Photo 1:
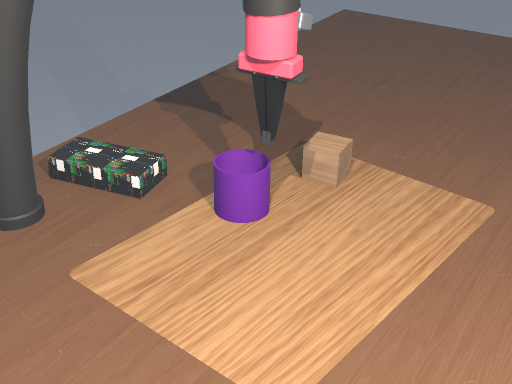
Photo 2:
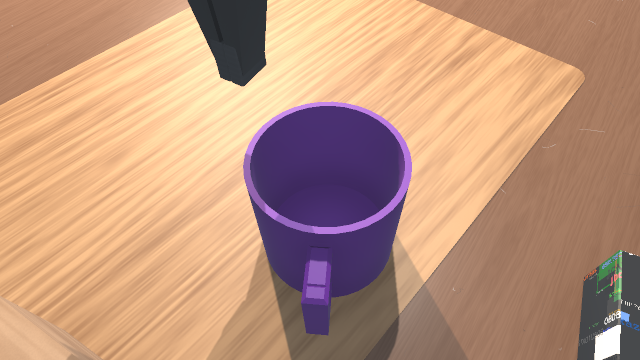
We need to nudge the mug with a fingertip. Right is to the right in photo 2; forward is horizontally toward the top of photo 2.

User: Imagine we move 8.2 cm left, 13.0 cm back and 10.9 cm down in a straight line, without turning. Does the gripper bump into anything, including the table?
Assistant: Yes
